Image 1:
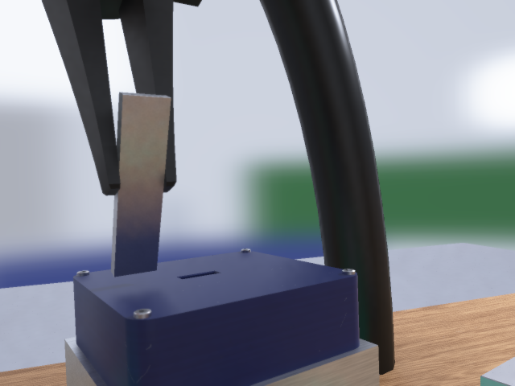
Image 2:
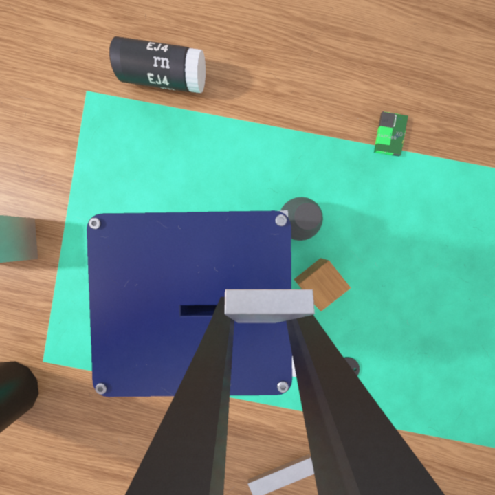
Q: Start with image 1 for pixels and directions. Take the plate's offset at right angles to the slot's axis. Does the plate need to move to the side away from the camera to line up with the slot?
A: Yes

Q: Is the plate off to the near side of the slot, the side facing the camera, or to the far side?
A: near

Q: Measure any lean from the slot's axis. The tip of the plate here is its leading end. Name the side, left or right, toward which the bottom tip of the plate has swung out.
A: left

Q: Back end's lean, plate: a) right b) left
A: a

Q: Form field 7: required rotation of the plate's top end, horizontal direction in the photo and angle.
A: Left, 7°

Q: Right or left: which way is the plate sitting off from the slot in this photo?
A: left

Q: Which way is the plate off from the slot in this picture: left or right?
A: left

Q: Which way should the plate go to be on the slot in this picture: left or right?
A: right

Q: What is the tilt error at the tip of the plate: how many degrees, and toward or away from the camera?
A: 19° away from the camera

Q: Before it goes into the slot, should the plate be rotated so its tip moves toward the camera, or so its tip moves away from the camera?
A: It should be rotated so its tip moves toward the camera.
